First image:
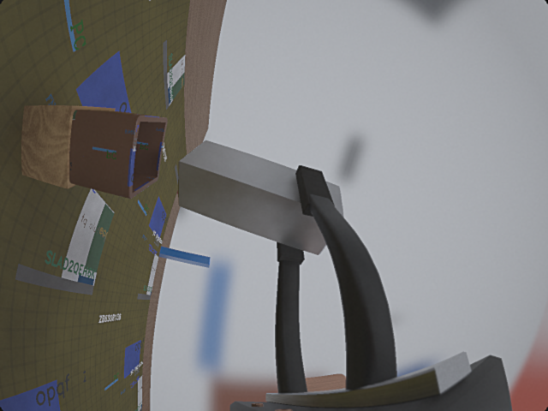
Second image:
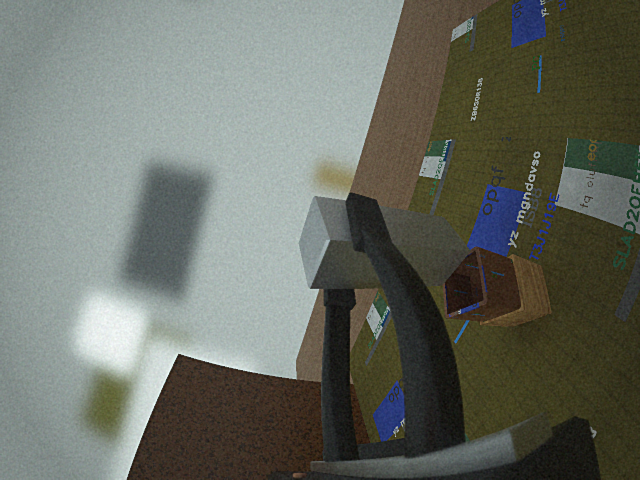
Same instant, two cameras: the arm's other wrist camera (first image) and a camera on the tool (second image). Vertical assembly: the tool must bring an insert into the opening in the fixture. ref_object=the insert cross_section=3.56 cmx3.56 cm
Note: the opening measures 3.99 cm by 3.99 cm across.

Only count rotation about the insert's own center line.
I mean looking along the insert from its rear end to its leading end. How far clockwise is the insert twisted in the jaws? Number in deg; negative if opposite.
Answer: 0.0
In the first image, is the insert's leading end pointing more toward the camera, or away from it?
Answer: away
